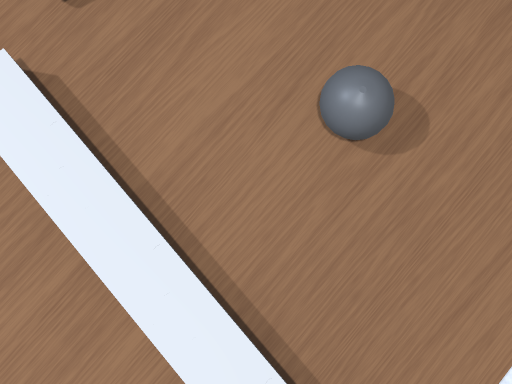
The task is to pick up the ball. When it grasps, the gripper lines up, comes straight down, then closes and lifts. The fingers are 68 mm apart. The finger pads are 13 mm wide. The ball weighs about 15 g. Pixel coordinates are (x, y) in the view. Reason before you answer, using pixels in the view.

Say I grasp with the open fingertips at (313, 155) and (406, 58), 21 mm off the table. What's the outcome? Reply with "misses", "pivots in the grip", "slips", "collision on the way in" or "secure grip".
Way in: clear.
The fingers overlap it by 15 mm from their tips.
Width at the pads: 34 mm
Once gripped, the pads press on it about 10° from head-on.
Weight: about 15 g
Center of mass: (356, 102), 3 mm horizontally from the middle of where it's gripped
The pads can hold that.
Answer: secure grip
